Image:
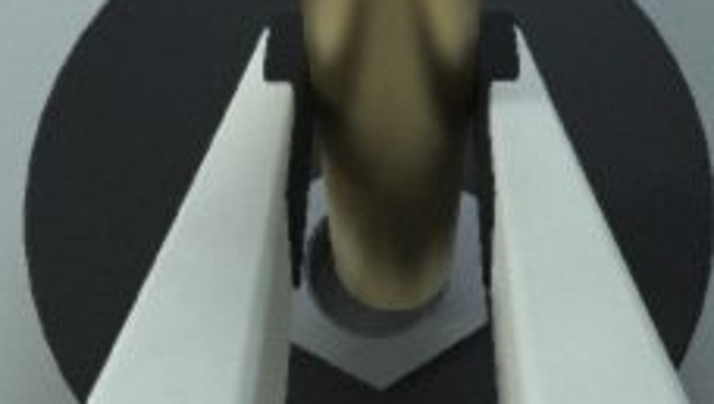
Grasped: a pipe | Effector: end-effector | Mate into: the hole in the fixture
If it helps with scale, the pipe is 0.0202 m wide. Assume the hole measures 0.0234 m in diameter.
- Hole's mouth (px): (377, 264)
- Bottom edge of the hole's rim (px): (376, 333)
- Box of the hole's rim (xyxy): [309, 197, 446, 333]
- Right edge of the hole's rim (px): (446, 264)
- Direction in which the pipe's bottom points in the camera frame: [-0.03, 0.47, 0.88]

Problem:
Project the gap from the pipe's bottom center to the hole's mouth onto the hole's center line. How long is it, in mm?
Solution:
Unclear when looking along the axis: roughly 0 to 11 mm. A side view would help.
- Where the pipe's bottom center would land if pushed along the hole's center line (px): (393, 258)
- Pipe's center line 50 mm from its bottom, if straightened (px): (399, 178)
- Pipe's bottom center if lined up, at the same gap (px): (377, 257)

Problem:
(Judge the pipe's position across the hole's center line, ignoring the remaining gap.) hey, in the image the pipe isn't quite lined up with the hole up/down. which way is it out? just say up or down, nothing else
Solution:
up

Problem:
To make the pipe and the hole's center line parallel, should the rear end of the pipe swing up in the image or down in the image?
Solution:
Down

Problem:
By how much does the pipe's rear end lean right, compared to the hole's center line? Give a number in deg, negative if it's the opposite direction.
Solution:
-1
